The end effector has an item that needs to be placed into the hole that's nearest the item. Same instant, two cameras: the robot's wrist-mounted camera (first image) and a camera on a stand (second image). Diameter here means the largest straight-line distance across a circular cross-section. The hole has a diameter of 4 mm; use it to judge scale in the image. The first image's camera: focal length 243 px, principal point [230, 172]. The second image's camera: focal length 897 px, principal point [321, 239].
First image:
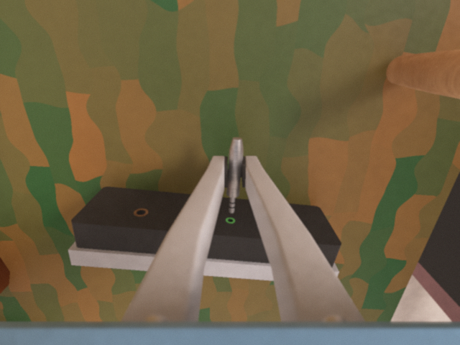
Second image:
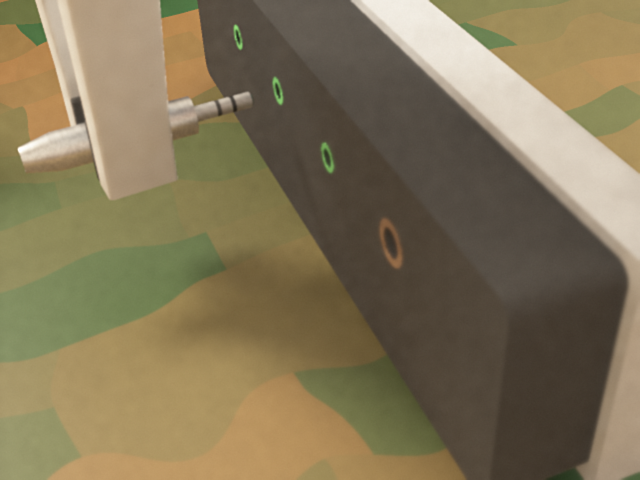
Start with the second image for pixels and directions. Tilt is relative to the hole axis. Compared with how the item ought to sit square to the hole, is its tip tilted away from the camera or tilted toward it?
Away from the camera
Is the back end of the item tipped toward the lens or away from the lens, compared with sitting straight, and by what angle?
Toward the lens, 2°
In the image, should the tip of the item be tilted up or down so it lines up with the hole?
down
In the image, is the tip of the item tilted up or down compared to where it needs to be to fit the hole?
up
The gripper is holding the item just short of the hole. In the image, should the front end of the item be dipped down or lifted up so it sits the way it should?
down
